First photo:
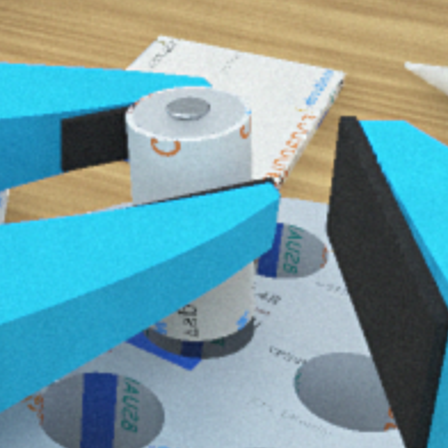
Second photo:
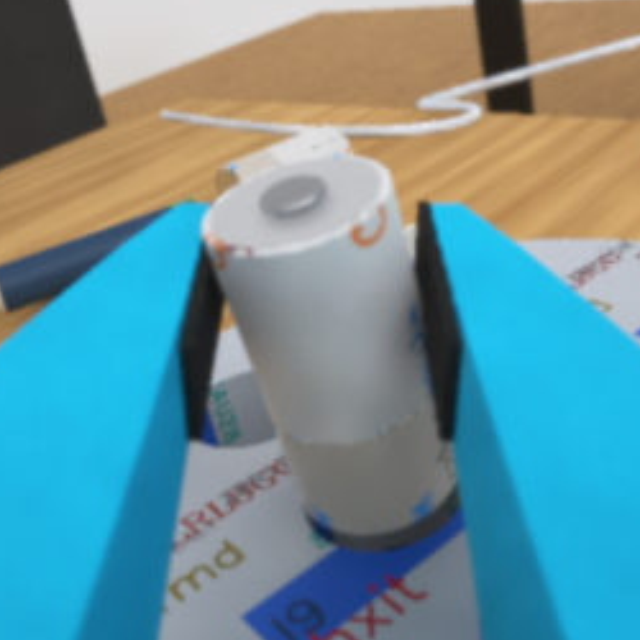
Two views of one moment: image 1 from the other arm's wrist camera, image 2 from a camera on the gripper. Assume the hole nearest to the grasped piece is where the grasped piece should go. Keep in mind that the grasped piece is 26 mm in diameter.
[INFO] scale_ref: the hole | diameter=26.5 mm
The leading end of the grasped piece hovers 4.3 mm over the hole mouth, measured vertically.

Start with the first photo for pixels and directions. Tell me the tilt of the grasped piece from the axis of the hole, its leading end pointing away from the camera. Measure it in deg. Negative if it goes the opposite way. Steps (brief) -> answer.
Leading end at (197, 308)
50 mm back along its center line: (188, 111)
If it were straight, that would be at (217, 113)
The difference has a component of 0.5 px away from the camera
At about 2.14 px/mm, that's 0.5 / 2.14 = 0.2 mm
Its tail end leans asin(0.2 / 50) = 0° that way
=> 0
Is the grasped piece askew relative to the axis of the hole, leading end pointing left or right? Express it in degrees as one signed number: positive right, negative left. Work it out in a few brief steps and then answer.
Leading end at (197, 308)
50 mm back along its center line: (188, 111)
If it were straight, that would be at (217, 113)
The difference has a component of 29.1 px left
At about 4.83 px/mm, that's 29.1 / 4.83 = 6.0 mm
Its tail end leans asin(6.0 / 50) = 7° that way, so its leading end points right
=> 7
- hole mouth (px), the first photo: (196, 322)
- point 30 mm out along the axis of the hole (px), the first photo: (207, 211)
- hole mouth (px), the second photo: (382, 491)
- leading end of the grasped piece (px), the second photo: (378, 470)
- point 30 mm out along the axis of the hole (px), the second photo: (348, 330)
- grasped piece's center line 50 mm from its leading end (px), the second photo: (294, 199)
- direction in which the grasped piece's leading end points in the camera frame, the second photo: [0.25, 0.84, 0.48]
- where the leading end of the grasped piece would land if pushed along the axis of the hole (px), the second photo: (383, 492)
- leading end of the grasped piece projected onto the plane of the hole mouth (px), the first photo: (195, 323)
